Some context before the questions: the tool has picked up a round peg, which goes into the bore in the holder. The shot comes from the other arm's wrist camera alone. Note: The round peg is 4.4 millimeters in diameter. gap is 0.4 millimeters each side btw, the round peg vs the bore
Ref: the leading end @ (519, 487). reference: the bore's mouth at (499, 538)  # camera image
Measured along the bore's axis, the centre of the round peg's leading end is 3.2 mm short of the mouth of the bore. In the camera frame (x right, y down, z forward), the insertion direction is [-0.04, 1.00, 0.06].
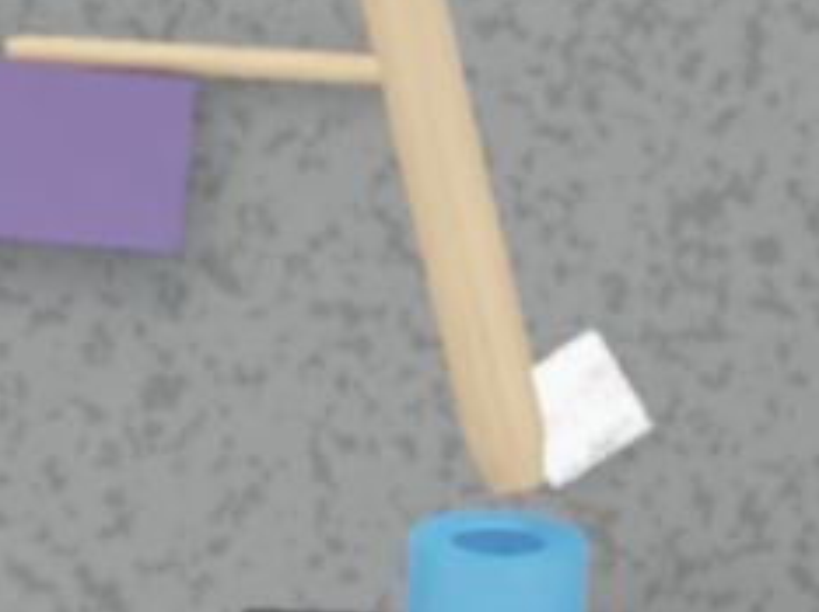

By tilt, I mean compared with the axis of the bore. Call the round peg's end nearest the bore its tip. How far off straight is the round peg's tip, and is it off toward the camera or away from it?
11°, toward the camera

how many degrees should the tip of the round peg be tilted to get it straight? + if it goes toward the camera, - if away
-11°

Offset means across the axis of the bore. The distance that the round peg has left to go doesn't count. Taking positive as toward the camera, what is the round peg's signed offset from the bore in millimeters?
+1 mm

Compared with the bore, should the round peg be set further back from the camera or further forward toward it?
Further back

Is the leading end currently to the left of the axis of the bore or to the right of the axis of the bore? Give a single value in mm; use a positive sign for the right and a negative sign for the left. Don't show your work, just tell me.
1

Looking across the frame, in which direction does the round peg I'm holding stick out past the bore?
To the right.
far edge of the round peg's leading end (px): (521, 484)
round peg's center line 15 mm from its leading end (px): (454, 216)
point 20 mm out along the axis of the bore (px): (514, 176)
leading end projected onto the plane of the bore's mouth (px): (517, 545)
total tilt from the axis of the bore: 20 degrees
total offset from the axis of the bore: 1 mm
